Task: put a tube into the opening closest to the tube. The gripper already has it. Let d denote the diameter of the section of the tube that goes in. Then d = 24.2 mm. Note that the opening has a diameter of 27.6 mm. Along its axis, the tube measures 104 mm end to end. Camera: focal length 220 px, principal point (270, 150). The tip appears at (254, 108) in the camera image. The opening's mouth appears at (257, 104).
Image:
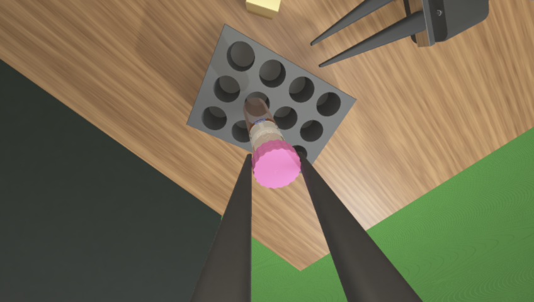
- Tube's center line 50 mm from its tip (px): (263, 130)
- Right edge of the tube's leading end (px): (265, 108)
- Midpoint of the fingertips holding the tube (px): (274, 155)
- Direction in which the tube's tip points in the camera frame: [-0.19, -0.52, 0.83]

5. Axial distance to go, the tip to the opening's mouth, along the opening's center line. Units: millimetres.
Can't tell exactly when looking along the axis: probably 14 to 39 mm. A side view would help.
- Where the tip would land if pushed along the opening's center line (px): (254, 104)
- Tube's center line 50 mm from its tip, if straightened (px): (255, 126)
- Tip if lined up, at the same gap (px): (257, 109)

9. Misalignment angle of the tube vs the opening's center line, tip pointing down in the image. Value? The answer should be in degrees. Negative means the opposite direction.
-5

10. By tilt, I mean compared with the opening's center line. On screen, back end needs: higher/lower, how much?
Higher, 5°

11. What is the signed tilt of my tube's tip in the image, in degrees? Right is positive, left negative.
-7°
